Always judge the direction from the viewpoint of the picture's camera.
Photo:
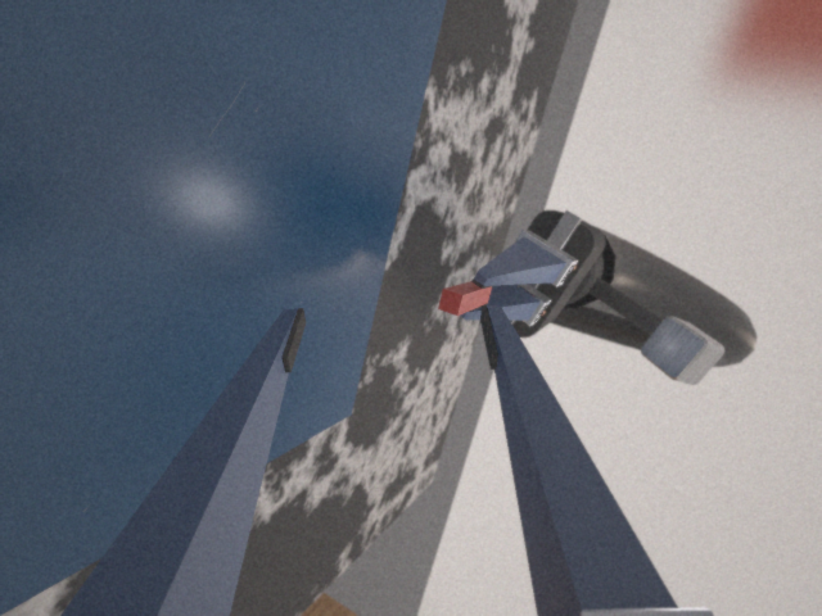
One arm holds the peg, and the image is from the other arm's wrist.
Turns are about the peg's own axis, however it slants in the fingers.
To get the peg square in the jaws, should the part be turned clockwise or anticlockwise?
Clockwise
